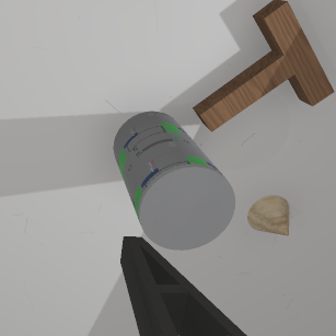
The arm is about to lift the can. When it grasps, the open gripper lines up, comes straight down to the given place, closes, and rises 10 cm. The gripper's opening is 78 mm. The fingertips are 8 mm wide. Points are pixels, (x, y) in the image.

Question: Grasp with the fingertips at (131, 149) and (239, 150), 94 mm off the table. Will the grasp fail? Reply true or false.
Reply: true
